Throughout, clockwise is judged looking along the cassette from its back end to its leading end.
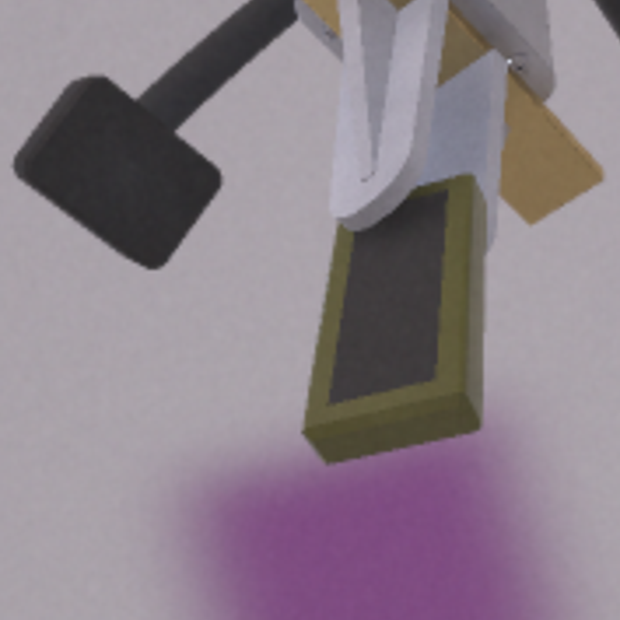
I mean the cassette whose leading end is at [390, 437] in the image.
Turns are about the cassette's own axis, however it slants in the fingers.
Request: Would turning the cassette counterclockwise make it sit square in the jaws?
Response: no
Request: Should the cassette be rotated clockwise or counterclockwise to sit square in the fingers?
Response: clockwise
